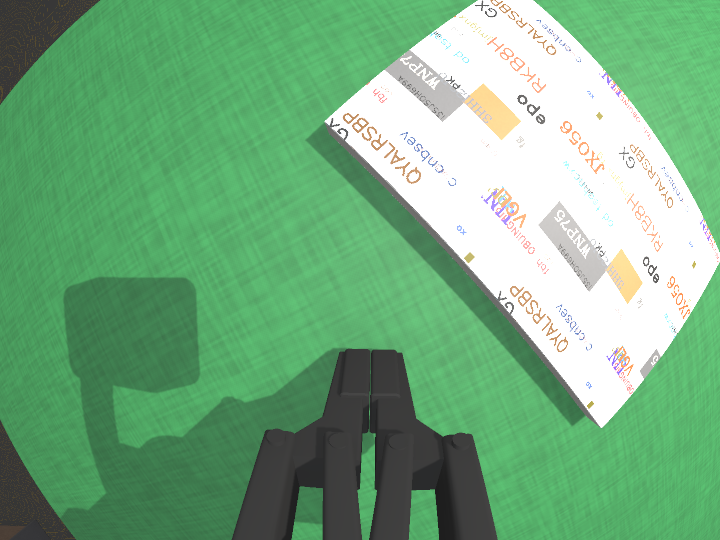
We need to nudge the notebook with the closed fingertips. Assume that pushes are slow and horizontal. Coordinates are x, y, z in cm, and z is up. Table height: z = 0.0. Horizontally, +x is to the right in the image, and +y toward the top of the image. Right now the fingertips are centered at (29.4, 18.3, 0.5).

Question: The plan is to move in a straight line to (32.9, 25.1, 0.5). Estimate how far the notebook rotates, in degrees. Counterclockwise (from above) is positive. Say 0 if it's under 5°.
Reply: -20

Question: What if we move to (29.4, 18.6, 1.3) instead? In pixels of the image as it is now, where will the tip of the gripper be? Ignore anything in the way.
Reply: (370, 367)

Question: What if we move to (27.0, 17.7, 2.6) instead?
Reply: (288, 408)

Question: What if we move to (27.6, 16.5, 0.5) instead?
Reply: (317, 415)

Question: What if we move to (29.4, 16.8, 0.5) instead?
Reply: (368, 409)

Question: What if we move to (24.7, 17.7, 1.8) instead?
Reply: (226, 393)
